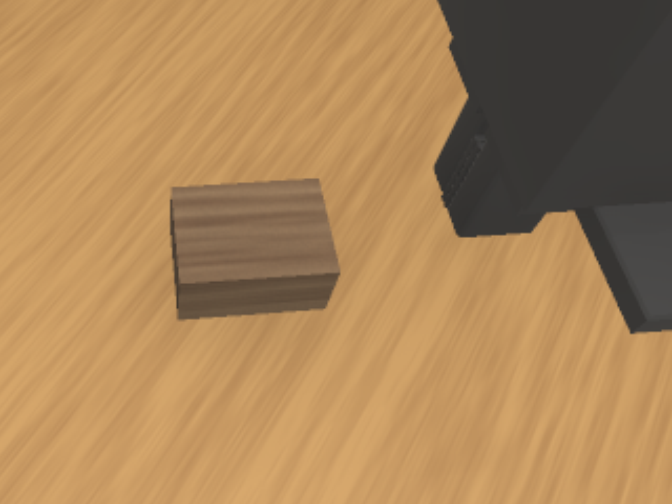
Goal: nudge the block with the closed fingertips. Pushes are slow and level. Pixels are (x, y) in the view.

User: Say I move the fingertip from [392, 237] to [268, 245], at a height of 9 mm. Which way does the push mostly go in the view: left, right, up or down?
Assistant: left

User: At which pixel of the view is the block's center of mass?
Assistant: [248, 248]

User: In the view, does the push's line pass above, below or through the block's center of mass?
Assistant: Through it

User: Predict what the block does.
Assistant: It slides along with almost no turn.
